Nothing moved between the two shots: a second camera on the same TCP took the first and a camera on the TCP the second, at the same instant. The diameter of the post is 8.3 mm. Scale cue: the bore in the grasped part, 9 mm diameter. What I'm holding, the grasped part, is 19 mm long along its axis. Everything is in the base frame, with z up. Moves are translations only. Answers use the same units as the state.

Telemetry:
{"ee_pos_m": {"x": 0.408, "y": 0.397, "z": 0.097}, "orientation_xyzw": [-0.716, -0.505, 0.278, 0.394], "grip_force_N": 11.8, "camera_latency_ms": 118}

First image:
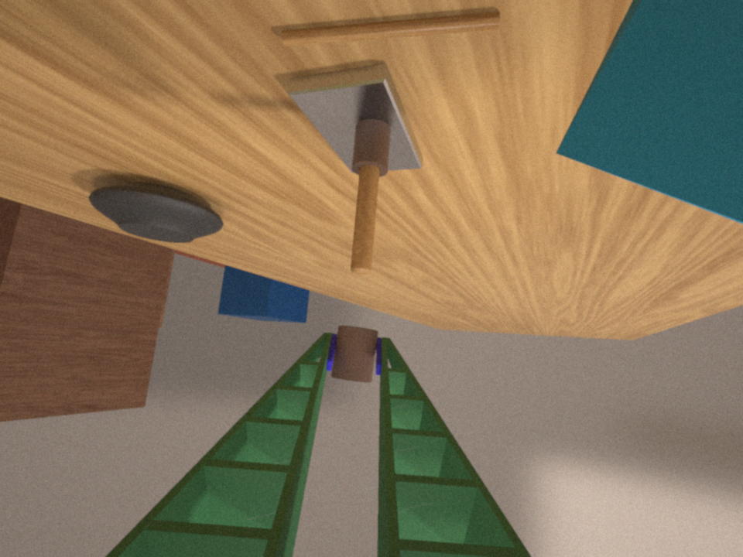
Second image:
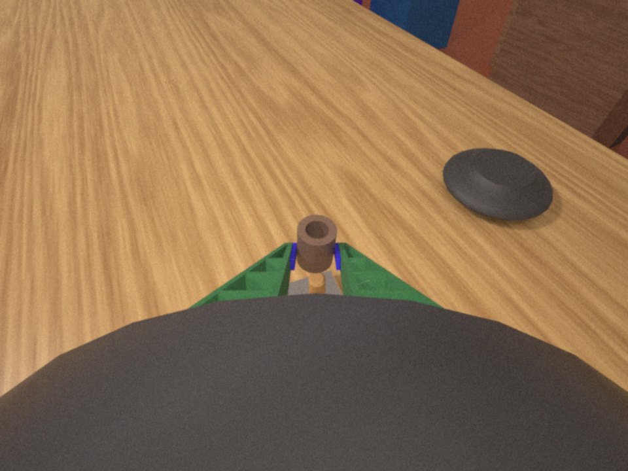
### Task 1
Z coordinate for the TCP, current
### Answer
0.097
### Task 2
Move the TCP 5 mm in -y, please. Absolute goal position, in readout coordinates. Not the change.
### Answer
{"x": 0.408, "y": 0.392, "z": 0.097}
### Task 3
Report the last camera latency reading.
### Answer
118 ms
